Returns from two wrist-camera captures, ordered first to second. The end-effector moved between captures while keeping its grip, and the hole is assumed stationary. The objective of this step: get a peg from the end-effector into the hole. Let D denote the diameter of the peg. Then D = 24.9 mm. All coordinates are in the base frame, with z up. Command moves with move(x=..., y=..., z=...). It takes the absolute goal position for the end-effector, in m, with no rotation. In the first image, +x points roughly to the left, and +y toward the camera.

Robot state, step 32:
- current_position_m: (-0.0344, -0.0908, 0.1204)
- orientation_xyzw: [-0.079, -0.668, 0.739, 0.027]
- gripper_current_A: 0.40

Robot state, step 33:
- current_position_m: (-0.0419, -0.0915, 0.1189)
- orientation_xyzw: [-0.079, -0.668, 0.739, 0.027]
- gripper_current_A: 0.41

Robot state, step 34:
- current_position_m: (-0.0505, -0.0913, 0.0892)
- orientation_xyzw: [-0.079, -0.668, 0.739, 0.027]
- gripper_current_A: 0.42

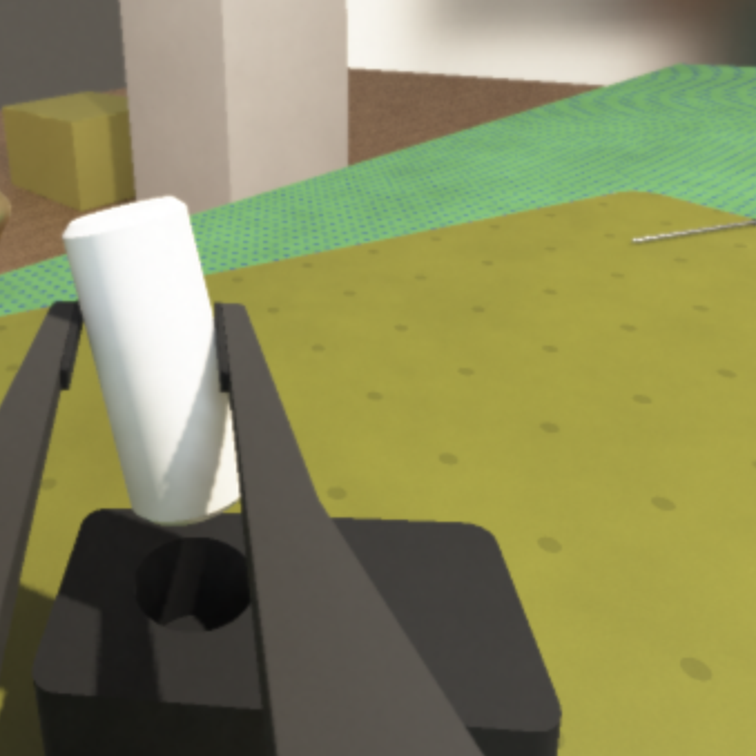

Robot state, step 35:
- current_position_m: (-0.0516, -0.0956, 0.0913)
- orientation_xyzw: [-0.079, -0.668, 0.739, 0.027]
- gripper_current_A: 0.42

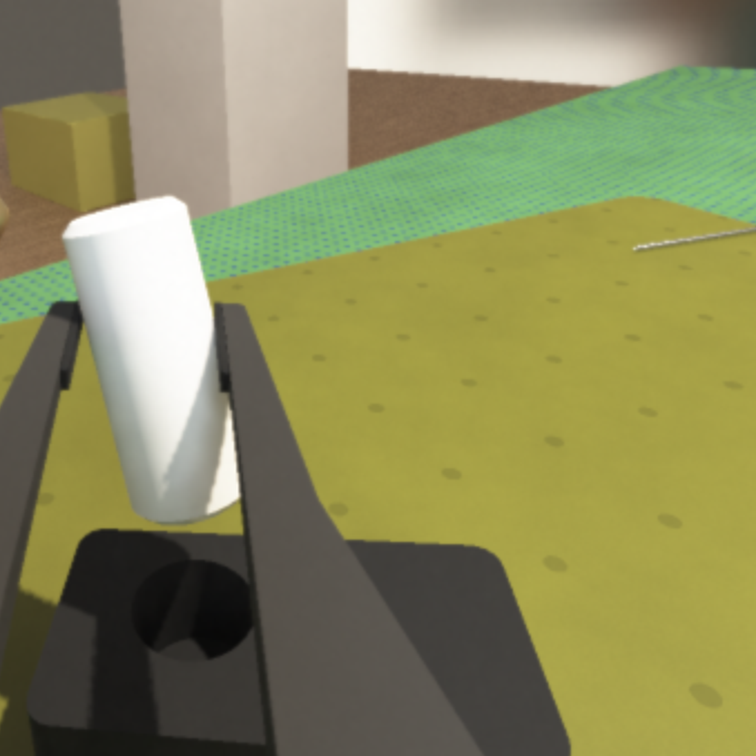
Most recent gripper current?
0.42 A
